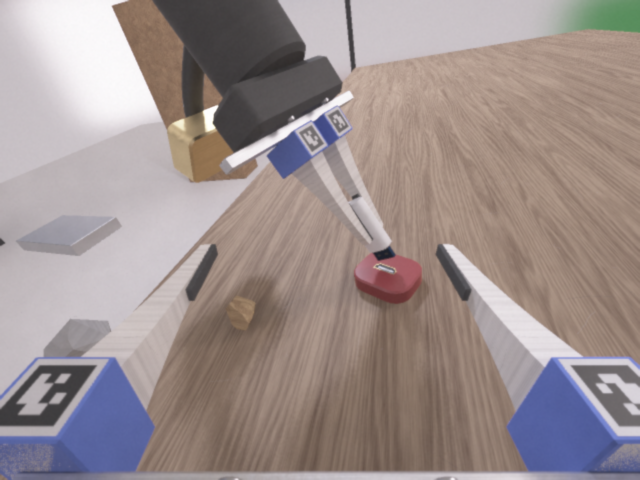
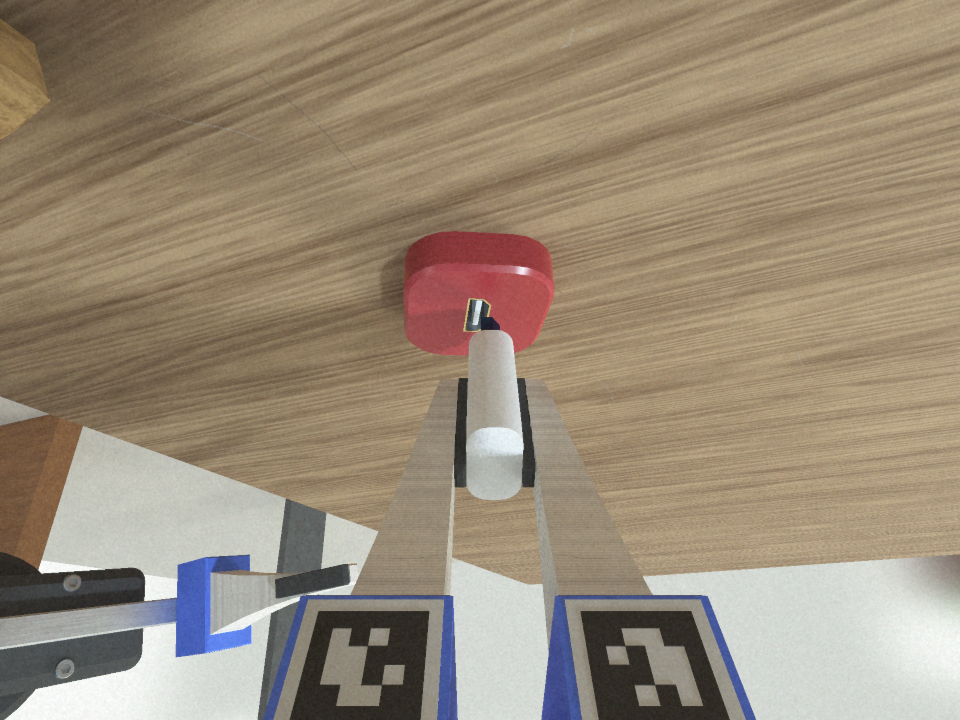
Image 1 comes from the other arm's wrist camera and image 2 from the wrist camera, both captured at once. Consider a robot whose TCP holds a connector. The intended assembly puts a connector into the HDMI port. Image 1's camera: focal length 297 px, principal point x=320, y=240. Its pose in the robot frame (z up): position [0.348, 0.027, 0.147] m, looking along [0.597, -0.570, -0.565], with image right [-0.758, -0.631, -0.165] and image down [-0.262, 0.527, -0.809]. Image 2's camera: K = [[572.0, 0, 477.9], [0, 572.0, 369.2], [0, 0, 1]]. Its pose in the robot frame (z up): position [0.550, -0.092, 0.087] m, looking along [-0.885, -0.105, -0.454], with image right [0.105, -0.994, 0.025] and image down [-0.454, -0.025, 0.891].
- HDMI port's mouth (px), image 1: x=385, y=268
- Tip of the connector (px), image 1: x=387, y=257
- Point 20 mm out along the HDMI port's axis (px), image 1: x=384, y=244
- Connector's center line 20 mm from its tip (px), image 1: x=371, y=233
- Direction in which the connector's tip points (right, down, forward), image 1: [0.58, 0.79, 0.22]
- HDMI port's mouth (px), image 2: x=477, y=316
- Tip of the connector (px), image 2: x=490, y=342
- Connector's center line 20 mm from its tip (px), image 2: x=491, y=387
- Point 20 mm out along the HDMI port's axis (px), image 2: x=479, y=388
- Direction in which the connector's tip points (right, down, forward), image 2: [0.00, -0.53, 0.85]
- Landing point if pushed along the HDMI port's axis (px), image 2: x=489, y=316
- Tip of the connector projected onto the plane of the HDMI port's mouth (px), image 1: x=387, y=265
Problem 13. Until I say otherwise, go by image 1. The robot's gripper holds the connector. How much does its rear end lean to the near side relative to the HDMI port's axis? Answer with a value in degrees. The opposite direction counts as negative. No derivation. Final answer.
-13
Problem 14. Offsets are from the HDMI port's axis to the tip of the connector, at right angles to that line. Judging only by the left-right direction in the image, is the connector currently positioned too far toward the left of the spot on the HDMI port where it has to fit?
No
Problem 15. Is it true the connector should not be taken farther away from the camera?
Yes
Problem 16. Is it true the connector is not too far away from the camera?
No
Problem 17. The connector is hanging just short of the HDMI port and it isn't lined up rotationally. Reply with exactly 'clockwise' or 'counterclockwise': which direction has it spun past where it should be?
counterclockwise
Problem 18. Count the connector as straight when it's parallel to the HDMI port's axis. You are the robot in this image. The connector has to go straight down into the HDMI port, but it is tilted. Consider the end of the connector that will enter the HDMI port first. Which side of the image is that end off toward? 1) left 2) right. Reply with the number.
2
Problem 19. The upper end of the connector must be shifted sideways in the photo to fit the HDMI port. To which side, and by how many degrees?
Right, 28°
